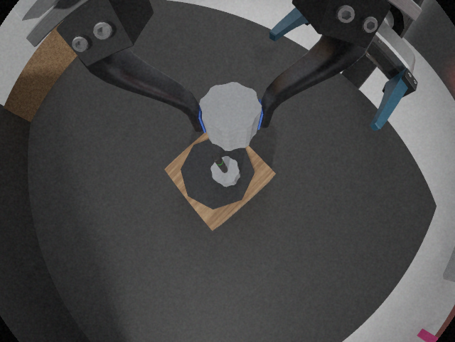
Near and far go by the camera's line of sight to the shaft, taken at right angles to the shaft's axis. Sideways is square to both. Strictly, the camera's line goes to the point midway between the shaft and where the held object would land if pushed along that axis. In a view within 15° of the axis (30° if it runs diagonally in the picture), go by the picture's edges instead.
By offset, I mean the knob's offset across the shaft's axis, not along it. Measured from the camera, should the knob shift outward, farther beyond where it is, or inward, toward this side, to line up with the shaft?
Inward
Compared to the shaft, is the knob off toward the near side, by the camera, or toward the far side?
Toward the far side, 2.3 mm.
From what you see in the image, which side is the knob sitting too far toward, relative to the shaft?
The right
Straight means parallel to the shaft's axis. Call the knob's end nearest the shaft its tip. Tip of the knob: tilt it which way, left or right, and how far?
4° to the right
